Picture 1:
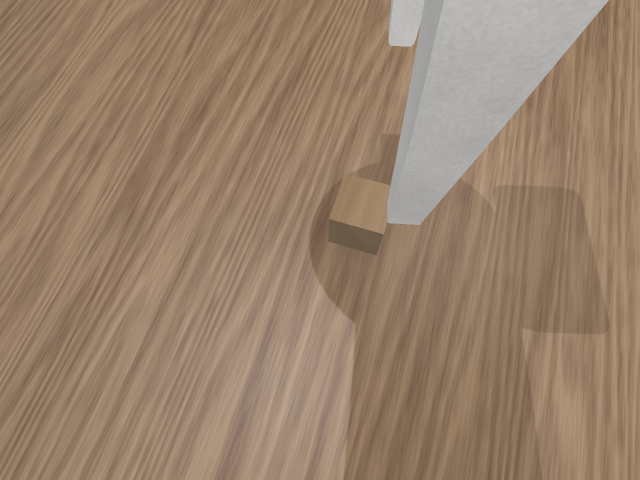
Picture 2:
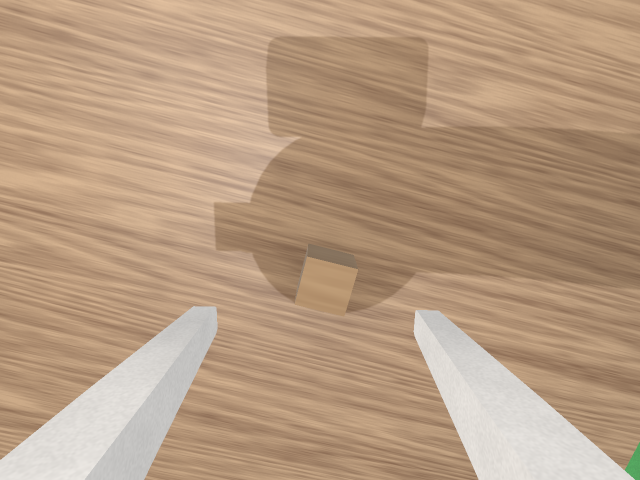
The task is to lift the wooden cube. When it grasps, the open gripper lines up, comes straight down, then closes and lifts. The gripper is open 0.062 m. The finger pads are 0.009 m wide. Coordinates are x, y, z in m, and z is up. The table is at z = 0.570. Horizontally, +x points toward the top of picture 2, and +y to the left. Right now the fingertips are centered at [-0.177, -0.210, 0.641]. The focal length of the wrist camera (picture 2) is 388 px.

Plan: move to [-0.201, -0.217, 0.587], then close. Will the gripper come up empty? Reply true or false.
true

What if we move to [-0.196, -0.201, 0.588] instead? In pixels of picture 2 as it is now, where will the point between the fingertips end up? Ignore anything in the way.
[297, 309]

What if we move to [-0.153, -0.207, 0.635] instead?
[305, 241]
